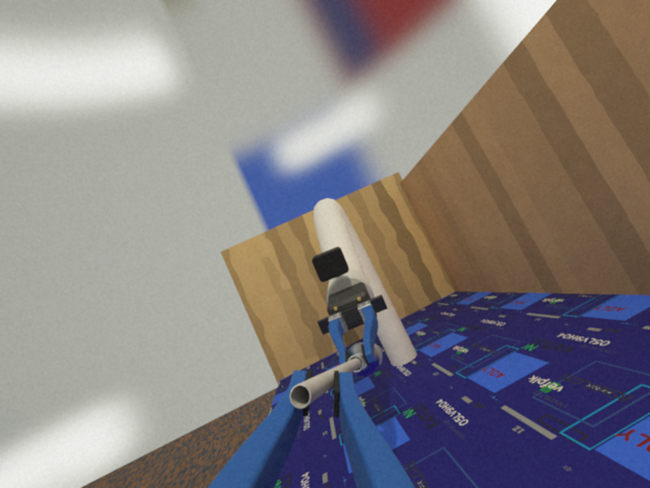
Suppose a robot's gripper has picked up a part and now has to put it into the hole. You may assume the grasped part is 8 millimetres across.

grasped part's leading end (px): (356, 363)
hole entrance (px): (355, 363)
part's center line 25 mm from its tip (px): (352, 365)
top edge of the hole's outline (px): (355, 356)
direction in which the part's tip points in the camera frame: [0.22, 0.29, 0.93]
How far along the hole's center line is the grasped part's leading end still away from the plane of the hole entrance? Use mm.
Can't tell exactly when looking along the axis: roughly 4 to 34 mm. A side view would settle it.
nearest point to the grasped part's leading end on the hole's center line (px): (354, 364)
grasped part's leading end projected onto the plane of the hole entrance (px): (357, 362)
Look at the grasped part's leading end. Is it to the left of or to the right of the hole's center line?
right
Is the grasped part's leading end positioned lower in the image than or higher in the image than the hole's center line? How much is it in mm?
higher, 1 mm
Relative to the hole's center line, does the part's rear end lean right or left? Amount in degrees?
0°
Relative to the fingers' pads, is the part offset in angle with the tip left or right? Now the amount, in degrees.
right, 12°
